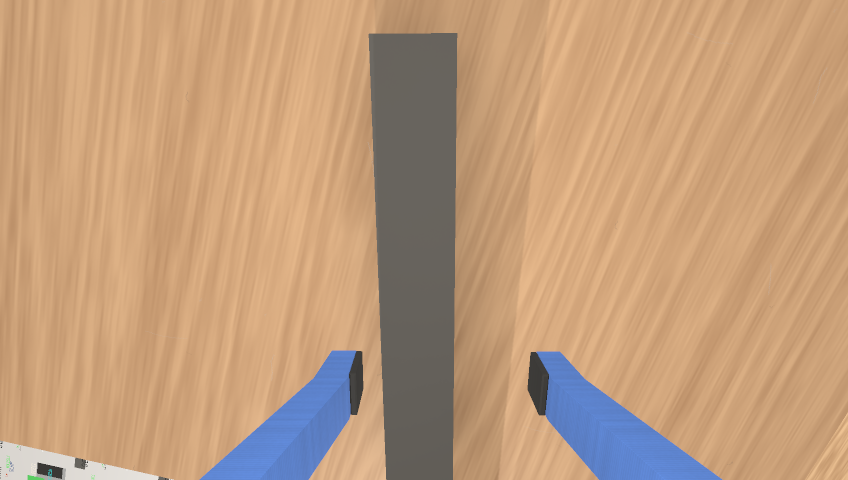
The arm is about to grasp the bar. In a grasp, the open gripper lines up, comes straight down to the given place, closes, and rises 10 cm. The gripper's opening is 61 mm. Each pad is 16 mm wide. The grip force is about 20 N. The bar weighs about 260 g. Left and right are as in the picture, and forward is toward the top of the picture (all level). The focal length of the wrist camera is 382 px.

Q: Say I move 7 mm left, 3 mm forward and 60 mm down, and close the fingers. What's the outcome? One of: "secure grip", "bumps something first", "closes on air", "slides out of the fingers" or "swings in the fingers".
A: closes on air

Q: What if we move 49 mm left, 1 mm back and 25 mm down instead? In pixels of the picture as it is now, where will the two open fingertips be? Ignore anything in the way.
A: (257, 339) and (399, 340)

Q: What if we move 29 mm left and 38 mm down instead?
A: (311, 324) and (443, 324)

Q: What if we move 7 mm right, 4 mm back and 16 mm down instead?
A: (387, 357) and (535, 358)

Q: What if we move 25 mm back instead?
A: (365, 428) and (524, 428)
